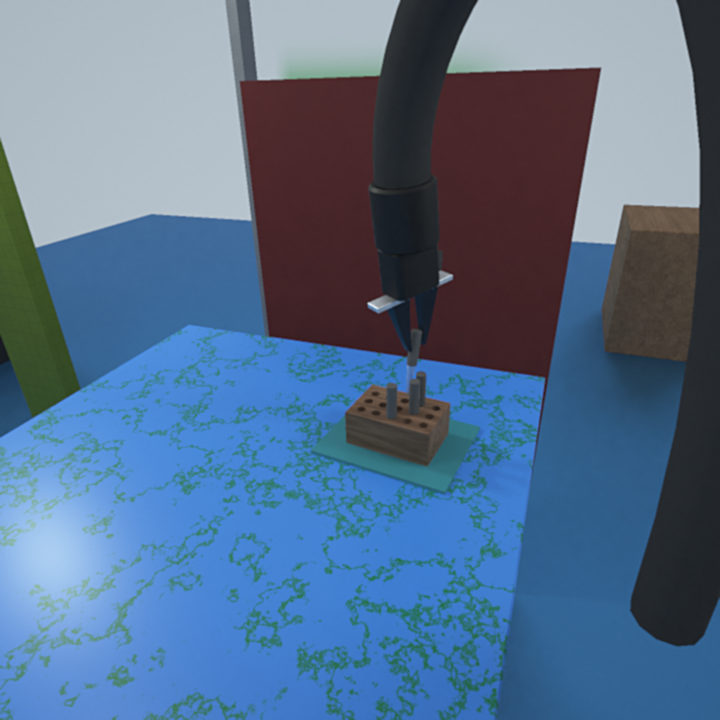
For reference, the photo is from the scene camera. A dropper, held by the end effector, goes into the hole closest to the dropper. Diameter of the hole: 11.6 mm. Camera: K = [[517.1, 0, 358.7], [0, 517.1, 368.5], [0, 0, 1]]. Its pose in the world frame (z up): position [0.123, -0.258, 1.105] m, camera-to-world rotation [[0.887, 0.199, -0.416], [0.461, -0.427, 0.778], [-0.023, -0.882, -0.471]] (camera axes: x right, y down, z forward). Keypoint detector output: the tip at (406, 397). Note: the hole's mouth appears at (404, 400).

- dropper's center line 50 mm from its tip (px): (412, 359)
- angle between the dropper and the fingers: 20°
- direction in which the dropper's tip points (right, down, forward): [-0.11, 0.93, 0.34]
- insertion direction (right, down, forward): [0.02, 0.88, 0.47]
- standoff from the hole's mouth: 6.1 mm
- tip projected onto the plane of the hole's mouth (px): (406, 402)
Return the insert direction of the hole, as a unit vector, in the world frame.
[0.00, 0.00, -1.00]
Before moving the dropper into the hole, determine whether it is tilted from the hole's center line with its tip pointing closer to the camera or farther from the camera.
closer
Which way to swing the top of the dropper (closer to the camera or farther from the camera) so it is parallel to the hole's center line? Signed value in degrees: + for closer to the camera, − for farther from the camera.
9
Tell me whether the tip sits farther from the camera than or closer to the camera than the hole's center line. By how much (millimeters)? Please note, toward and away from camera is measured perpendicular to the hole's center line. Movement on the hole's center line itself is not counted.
Hard to tell from this view: probably between 8.0 mm closer and 3.0 mm farther. A closer look or another angle would help.
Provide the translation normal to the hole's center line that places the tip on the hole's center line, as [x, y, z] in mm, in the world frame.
[-3.0, 1.9, 0.0]
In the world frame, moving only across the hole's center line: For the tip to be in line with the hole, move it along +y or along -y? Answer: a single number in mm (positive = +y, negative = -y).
1.9
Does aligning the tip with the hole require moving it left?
yes
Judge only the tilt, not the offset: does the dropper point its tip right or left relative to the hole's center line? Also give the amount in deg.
left, 7°
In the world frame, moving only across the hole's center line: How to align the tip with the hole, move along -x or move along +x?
-x
